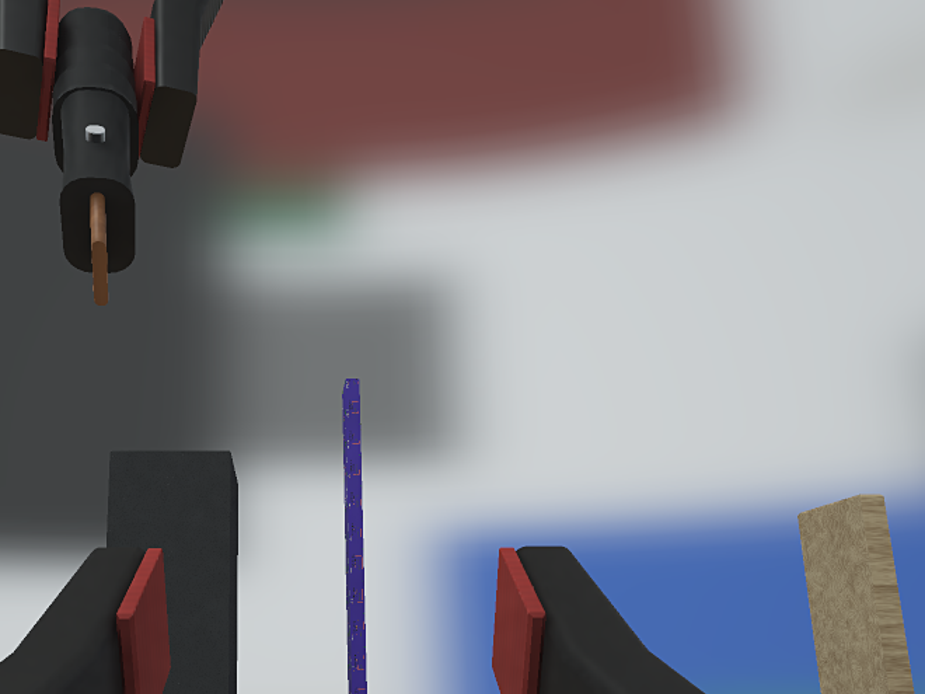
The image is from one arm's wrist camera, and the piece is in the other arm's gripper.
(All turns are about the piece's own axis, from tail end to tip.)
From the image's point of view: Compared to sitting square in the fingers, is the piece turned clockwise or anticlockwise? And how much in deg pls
9° anticlockwise
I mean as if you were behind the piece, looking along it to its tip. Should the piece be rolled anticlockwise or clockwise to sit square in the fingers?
Anticlockwise
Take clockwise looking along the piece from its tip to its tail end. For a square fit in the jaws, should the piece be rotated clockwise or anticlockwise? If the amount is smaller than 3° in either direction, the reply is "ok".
Clockwise
